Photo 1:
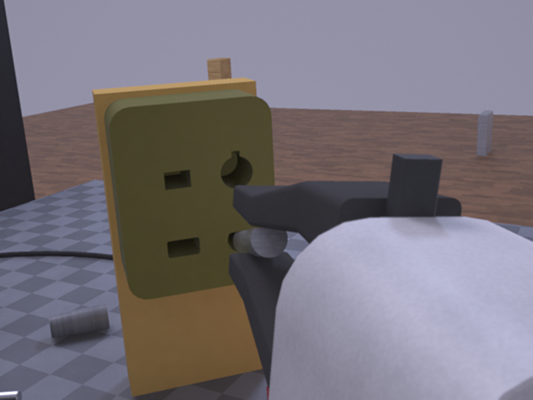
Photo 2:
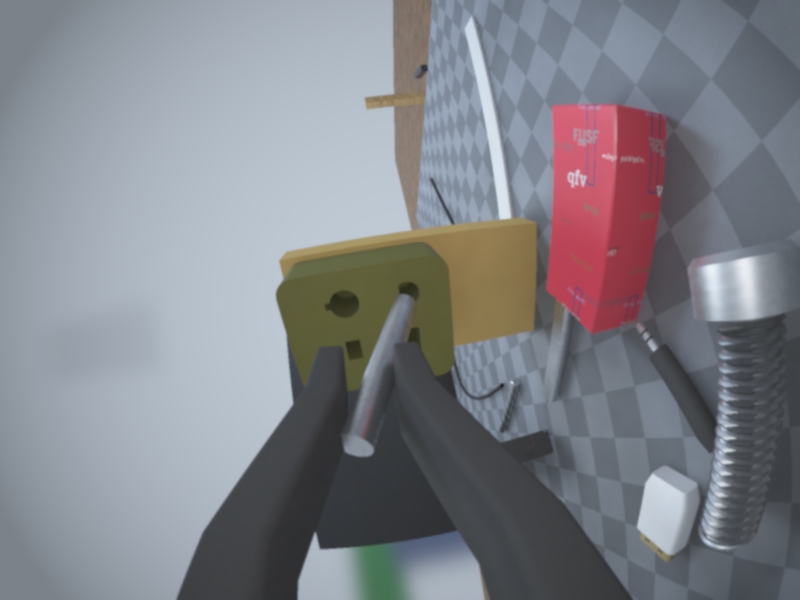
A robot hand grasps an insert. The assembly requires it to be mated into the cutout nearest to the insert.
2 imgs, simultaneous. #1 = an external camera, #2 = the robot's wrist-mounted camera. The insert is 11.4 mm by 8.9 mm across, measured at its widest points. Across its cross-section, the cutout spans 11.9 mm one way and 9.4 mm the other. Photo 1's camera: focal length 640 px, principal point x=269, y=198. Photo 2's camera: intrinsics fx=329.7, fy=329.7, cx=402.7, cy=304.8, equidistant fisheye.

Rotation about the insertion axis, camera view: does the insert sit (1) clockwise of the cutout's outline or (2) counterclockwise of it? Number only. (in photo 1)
1
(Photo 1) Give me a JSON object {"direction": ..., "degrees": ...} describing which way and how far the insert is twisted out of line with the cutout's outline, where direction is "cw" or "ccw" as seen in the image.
{"direction": "cw", "degrees": 7}
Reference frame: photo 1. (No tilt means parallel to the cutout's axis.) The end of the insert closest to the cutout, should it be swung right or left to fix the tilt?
It should be swung left.
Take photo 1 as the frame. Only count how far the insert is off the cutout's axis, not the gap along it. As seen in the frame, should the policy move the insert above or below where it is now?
Below
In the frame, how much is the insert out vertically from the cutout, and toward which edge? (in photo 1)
3.0 mm, toward the top edge
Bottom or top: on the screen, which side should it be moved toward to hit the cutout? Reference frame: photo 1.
bottom
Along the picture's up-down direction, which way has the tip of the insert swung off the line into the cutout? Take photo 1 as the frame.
Downward
